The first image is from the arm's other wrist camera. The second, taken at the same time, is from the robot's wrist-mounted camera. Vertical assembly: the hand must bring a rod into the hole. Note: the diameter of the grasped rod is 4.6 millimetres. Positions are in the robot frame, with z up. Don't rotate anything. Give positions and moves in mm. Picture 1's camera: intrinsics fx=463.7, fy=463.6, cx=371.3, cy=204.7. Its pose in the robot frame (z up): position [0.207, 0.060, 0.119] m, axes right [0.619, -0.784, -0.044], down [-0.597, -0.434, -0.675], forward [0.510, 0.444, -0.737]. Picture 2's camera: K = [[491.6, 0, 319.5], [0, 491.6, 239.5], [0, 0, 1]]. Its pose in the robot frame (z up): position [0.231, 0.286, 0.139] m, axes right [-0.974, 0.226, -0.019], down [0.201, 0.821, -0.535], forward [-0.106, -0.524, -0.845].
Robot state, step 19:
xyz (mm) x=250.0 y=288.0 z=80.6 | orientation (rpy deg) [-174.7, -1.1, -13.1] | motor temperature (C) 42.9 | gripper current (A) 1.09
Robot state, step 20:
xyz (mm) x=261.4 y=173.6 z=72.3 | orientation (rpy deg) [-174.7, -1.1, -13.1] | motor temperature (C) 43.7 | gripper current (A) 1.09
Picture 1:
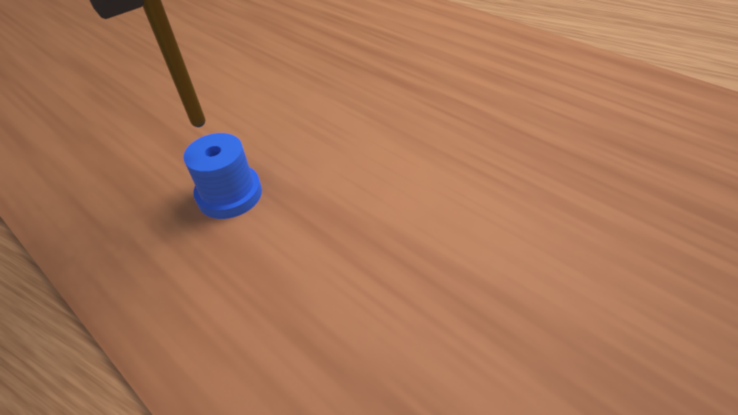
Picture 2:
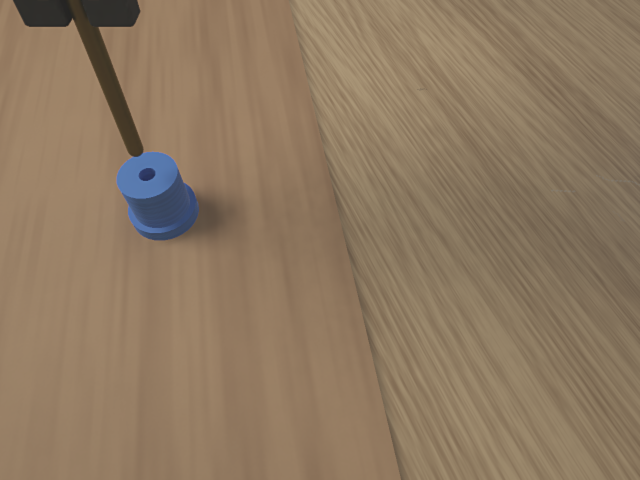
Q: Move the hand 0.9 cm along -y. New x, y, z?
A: x=261.4 y=164.6 z=72.3

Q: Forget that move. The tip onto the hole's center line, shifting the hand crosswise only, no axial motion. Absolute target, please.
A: x=261.8 y=172.3 z=72.3
